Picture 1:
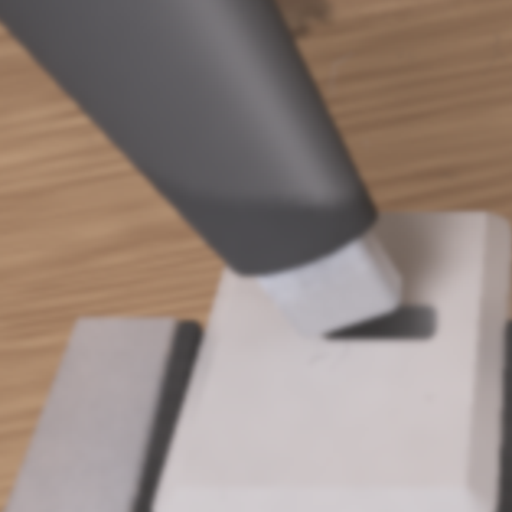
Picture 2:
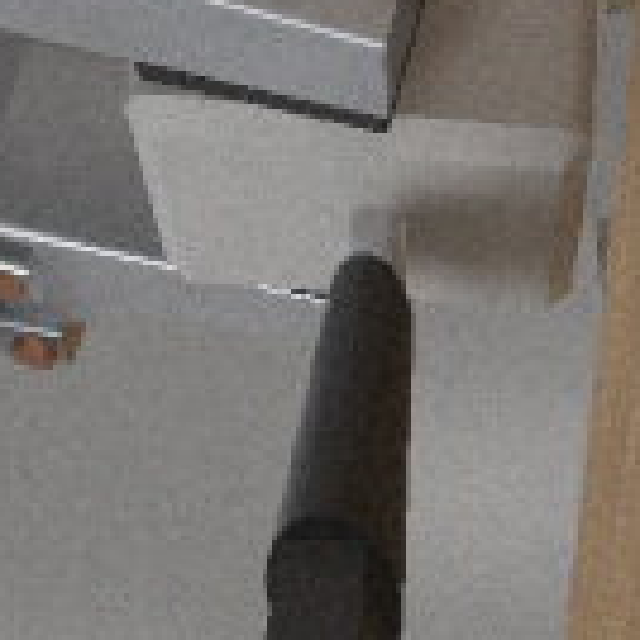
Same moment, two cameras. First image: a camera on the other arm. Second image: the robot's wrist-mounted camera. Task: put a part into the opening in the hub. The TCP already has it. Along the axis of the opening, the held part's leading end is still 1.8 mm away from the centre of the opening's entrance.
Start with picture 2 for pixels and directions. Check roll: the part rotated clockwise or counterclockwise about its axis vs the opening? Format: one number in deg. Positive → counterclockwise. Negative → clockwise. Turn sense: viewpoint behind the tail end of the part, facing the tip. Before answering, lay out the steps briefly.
Across its tip, its midline runs from (356,249) to (402,250)
Matched to the opening, that would run from (356,248) to (402,252)
So it's rolled about 5° counterclockwise
So: +5
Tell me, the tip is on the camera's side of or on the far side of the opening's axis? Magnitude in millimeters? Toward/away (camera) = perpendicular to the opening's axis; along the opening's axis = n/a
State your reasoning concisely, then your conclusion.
Picture 2: tip at (379,250), opening at (381,246)
Picture 1: tip at (351,308), opening at (380,322)
Let g be the gap along the axis, d the offset away from picture 2's camera, and s the offset to the right in picture 2
s ≈ -0.1 mm
In picture 2 it looks 0.3 mm out along the axis: 0.86 g + 0.51 d = 0.3
In picture 1 it looks -2.3 mm across the axis (right is positive): 0.96 d + 0.29 s = -2.3
Solving: g = 1.8 mm, d = -2.4 mm
So: Camera's side, 2.4 mm
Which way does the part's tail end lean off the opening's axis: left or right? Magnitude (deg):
Left, 2°
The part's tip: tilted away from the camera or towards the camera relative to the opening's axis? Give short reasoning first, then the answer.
If it were straight, the part would be seen about 59° from end-on
It's seen about 40° from end-on
Its tail end leans 59 - 40 = 19° towards the camera, so its tip points away from the camera
So: Away
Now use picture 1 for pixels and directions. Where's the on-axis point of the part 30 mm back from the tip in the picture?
(162,36)
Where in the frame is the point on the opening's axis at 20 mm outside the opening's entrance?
(352,145)
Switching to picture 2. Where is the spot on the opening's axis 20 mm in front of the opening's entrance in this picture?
(365,451)
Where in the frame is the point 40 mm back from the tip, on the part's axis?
(335,601)
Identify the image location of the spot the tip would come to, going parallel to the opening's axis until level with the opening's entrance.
(381,232)
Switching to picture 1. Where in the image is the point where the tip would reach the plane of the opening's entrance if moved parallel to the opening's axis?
(353,322)
